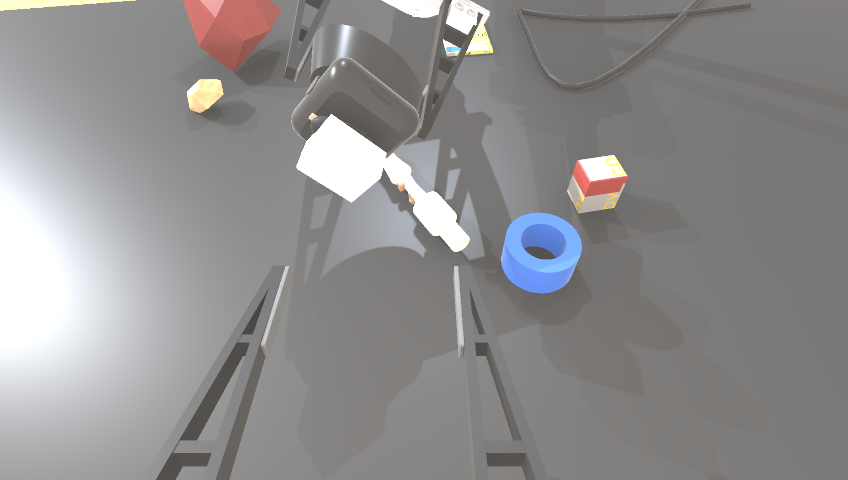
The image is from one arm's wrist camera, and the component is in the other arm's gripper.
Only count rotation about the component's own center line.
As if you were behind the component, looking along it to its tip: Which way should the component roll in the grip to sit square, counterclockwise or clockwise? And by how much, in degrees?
15° clockwise
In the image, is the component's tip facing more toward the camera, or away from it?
Toward
